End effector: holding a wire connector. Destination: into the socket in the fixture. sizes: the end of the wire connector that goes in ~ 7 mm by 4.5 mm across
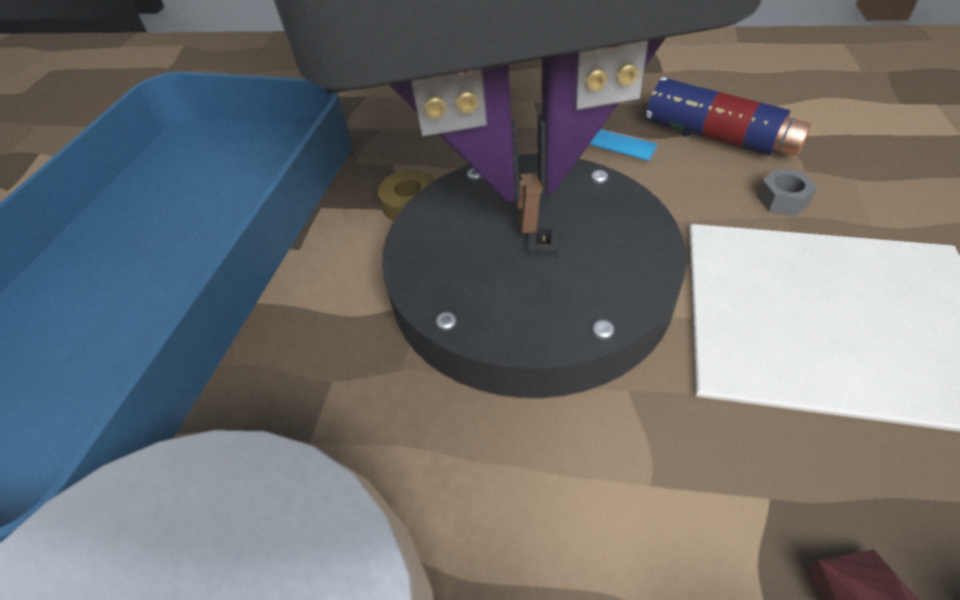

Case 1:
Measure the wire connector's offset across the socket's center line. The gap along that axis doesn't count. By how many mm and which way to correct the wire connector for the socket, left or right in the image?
6 mm right
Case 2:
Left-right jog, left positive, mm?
-6 mm
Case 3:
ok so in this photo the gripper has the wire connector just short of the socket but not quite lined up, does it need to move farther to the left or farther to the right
farther to the right
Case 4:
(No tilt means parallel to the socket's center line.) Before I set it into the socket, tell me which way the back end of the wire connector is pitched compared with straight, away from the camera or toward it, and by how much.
Away from the camera by 8°
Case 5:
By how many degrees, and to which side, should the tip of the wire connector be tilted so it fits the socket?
5° to the right
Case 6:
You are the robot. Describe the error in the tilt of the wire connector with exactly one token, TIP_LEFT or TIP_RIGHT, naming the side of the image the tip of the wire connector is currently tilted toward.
TIP_LEFT
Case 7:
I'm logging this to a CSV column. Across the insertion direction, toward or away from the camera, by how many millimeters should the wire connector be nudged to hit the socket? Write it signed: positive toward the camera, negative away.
3
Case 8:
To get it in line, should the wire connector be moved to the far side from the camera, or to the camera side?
To the camera side, 3 mm.
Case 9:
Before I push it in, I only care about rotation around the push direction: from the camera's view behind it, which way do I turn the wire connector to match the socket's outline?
Clockwise
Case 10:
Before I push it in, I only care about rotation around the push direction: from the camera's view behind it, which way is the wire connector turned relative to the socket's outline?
Counterclockwise
